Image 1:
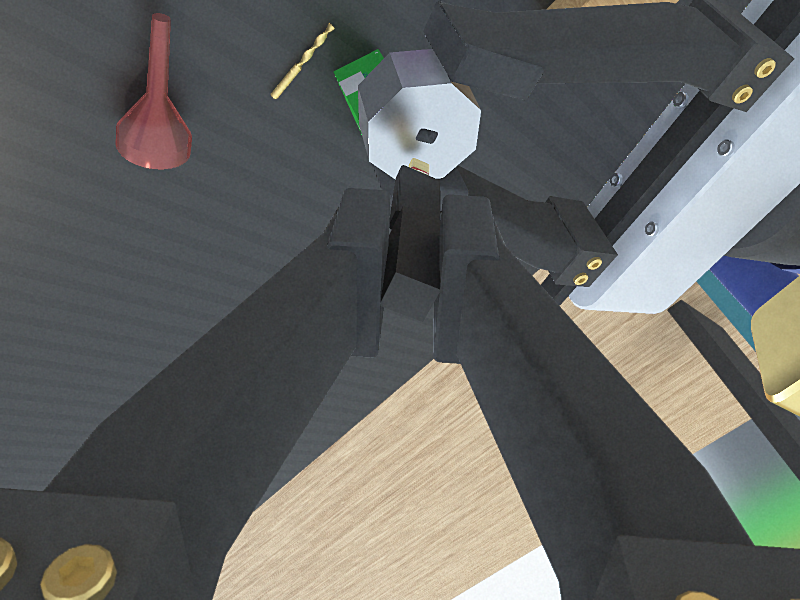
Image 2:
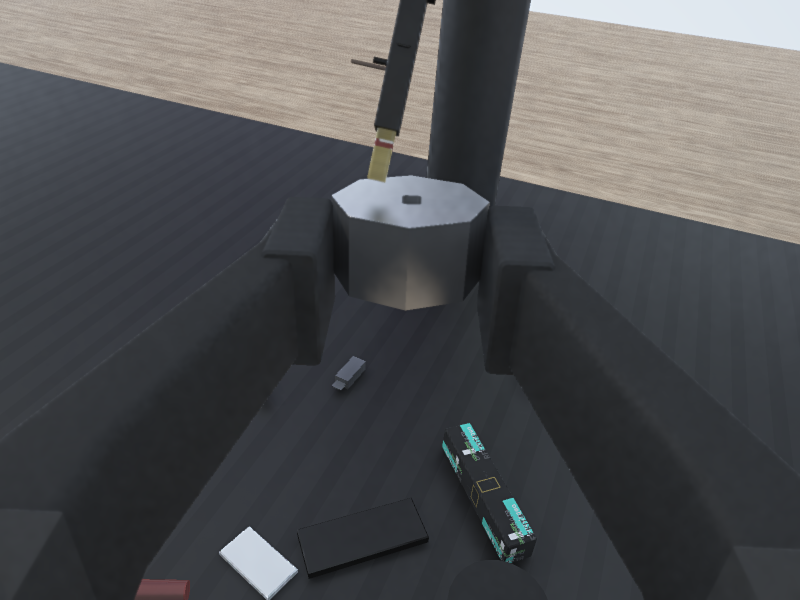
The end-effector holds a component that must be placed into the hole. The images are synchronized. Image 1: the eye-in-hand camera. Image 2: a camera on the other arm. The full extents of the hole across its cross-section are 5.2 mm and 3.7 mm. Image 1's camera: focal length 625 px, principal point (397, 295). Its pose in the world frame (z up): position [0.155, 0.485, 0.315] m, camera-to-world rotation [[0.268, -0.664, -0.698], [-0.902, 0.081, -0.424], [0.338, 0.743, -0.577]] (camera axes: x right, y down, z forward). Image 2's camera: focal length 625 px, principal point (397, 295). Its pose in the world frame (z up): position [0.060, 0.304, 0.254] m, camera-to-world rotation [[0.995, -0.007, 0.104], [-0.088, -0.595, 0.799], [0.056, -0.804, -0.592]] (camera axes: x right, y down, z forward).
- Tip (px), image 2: (376, 180)
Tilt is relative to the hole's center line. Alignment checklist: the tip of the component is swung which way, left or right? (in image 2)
left
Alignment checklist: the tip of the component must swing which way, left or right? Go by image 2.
right
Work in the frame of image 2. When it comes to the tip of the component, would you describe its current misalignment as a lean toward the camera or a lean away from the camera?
Toward
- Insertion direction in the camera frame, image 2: [-0.03, 0.88, 0.47]
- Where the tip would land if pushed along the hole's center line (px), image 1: (415, 157)
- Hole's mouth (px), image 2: (411, 199)
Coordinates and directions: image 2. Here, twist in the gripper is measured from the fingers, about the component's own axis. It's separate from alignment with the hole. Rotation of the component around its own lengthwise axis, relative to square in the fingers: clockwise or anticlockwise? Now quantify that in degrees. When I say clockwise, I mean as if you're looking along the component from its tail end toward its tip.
20° clockwise
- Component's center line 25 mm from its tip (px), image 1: (415, 209)
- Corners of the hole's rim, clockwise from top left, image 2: (402, 194), (421, 195), (421, 204), (401, 204)
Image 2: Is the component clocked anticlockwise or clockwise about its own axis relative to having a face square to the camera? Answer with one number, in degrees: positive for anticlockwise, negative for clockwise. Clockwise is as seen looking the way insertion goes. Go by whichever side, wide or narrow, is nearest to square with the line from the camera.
-3
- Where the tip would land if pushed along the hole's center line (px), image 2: (376, 198)
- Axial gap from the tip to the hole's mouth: 3.5 mm
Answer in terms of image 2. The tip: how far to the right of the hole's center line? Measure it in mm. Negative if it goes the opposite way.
-6.8
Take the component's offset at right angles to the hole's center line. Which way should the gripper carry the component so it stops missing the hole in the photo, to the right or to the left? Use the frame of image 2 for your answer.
It should carry it to the right.
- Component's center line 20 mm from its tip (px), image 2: (399, 72)
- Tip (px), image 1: (418, 166)
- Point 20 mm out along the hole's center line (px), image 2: (416, 90)
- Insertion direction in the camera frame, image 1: [-0.20, -0.75, 0.63]
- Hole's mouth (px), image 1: (426, 136)
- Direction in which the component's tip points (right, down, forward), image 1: [0.05, -0.55, 0.84]
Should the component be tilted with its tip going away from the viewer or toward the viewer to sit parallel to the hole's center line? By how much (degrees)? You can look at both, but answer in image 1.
21° toward
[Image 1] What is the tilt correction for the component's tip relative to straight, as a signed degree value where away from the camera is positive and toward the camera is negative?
-21°
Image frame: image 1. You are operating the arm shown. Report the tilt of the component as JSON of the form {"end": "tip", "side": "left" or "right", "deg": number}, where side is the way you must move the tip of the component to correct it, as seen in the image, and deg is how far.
{"end": "tip", "side": "left", "deg": 8}
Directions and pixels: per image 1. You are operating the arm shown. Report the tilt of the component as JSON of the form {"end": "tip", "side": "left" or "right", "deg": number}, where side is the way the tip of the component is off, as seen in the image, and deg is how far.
{"end": "tip", "side": "right", "deg": 8}
